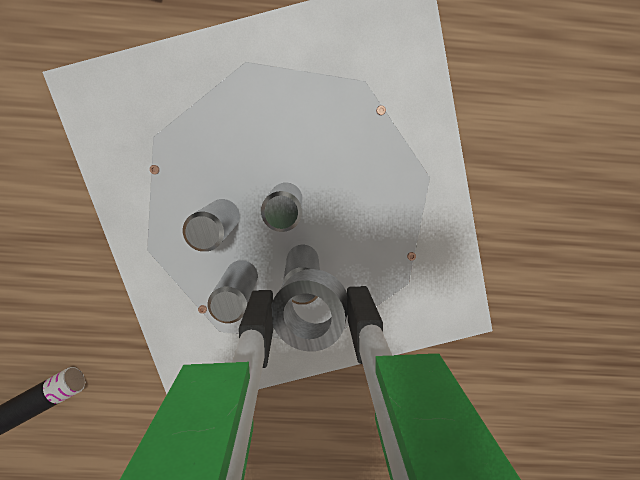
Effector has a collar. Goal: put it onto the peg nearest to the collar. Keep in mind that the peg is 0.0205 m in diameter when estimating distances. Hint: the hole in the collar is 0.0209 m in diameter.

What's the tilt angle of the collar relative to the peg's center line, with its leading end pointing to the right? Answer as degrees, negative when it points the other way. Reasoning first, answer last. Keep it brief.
Leading end at x=314, y=302
10 mm back along its center line: x=310, y=311
If it were straight, that would be at x=314, y=310
The difference has a component of 4.7 px to the left
At about 2.28 px/mm, that's 4.7 / 2.28 = 2.1 mm
Its back end leans asin(2.1 / 10) = 12° that way, so its leading end points to the right
So: 12

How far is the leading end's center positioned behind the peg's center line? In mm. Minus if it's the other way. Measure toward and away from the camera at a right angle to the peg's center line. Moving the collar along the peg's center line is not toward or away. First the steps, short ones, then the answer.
Leading end at x=314, y=302, peg at x=302, y=287
Gap along the axis ≈ 21.7 mm
Pushed straight on, it lands at x=313, y=286
Its miss has a component of 0.5 px toward the viewer
Scale that way ≈ 1.85 px/mm
Offset = 0.5 / 1.85 = 0.3 mm
So: -0.3
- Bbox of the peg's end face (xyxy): [286, 272, 318, 302]
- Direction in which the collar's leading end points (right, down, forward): [0.17, -0.23, 0.96]
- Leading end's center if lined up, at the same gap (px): x=301, y=303
